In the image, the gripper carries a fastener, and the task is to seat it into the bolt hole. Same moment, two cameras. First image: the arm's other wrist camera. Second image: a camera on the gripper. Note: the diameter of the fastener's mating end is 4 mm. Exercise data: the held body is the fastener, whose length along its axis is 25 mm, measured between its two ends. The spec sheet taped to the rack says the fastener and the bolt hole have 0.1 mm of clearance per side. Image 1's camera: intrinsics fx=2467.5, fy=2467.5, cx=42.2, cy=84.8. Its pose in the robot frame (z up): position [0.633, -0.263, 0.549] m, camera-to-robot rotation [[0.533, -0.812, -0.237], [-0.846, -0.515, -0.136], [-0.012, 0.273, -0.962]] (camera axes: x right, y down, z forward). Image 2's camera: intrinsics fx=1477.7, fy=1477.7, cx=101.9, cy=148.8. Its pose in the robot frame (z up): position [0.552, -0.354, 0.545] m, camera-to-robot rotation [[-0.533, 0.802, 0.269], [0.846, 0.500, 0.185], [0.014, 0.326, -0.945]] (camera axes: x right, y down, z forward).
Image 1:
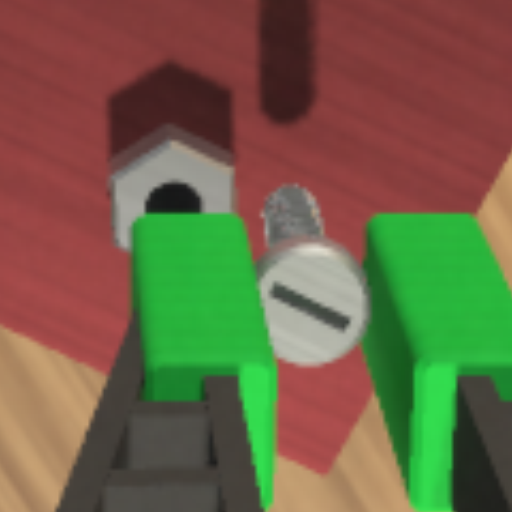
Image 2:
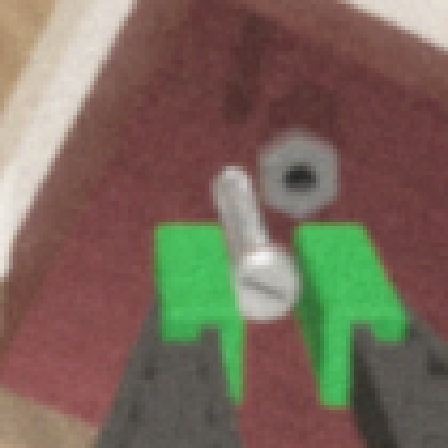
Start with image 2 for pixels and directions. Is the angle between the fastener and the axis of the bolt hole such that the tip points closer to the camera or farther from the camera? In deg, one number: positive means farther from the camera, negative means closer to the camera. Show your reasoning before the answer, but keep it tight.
Tip at (231, 185)
20 mm back along its center line: (256, 267)
If it were straight, that would be at (249, 251)
The difference has a component of 17.0 px farther from the camera
At about 8.77 px/mm, that's 17.0 / 8.77 = 1.9 mm
Its rear end leans asin(1.9 / 20) = 5° that way, so its tip points closer to the camera
=> -5

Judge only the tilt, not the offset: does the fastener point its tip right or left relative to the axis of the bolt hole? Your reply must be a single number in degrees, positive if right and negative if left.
0

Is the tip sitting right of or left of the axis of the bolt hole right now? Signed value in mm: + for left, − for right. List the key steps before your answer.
Tip at (231, 185), bolt hole at (300, 180)
Gap along the axis ≈ 0.9 mm
Pushed straight in, it lands at (230, 182)
Its miss has a component of 66.6 px left
Scale that way ≈ 8.53 px/mm
Offset = 66.6 / 8.53 = 7.8 mm
=> 7.8
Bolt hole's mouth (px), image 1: (174, 209)
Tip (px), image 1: (290, 211)
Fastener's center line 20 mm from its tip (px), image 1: (305, 286)
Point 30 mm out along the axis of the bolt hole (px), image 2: (342, 285)
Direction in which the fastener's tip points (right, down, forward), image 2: [-0.05, -0.41, 0.91]
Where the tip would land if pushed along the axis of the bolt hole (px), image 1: (289, 207)

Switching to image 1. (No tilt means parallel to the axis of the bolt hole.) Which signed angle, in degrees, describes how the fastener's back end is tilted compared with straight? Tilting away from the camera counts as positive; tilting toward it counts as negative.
-5°

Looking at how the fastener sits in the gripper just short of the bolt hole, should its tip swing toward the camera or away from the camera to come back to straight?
Its tip should swing 5° toward the camera.
